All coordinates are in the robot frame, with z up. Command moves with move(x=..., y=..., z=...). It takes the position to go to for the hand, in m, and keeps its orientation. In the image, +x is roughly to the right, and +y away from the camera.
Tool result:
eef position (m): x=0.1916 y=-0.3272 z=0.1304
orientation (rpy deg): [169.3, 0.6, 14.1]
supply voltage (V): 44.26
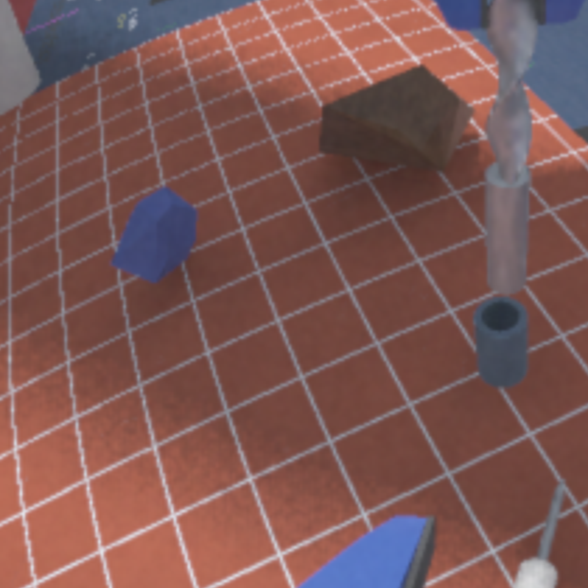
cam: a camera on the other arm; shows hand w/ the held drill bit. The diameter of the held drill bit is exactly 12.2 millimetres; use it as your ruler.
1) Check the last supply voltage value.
44.26 V

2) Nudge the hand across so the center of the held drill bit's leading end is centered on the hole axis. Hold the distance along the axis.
move(x=0.1897, y=-0.3311, z=0.1304)

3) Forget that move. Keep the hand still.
move(x=0.1916, y=-0.3272, z=0.1304)
